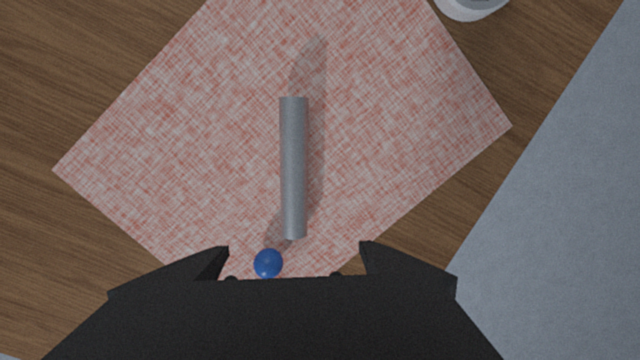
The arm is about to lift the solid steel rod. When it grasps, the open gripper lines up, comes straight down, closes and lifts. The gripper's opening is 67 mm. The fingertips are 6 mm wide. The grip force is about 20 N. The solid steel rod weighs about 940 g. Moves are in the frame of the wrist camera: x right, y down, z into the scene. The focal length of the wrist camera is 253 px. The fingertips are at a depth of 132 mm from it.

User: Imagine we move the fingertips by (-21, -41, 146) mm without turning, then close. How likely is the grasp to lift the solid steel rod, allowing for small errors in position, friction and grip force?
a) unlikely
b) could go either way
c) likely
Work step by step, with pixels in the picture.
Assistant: Open fingertips: (258, 175) and (319, 174)
Their height above the table: 25 mm
Way in: clear.
The fingers overlap it by 7 mm from their tips.
They meet a corner or a slope.
That's too steep for friction to hold.
Answer: a
